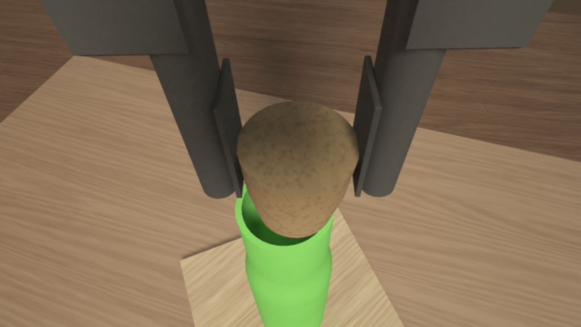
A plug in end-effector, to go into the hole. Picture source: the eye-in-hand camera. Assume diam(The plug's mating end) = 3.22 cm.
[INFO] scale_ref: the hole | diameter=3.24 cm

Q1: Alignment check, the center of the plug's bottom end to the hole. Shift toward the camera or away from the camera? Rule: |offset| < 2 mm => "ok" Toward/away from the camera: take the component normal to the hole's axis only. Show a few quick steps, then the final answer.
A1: Lower end at [295, 202], hole at [284, 205]
Gap along the axis ≈ 8.0 mm
Pushed straight in, it lands at [295, 213]
Its miss has a component of 8.7 px toward the camera
Scale that way ≈ 2.37 px/mm
Offset = 8.7 / 2.37 = 3.7 mm
=> away
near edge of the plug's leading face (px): [297, 237]
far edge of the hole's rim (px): [283, 170]
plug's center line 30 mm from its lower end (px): [297, 148]
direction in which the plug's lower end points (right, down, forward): [-0.01, 0.59, 0.80]
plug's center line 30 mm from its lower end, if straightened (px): [293, 148]
